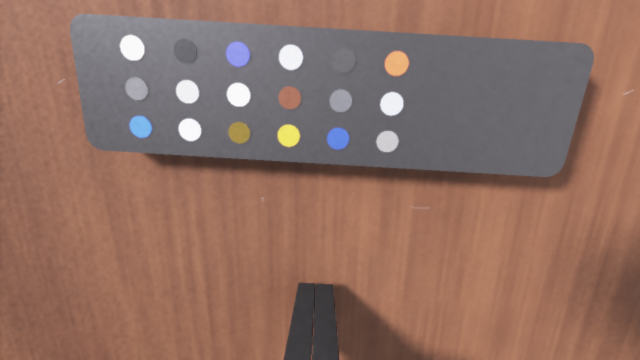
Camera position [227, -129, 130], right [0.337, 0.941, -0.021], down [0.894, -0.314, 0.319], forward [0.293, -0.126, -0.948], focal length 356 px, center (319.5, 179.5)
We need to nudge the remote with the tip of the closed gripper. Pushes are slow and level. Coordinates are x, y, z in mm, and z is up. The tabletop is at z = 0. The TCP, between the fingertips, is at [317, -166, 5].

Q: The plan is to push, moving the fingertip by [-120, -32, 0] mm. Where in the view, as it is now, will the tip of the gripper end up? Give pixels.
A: [100, 42]

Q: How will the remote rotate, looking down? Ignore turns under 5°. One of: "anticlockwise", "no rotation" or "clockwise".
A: clockwise
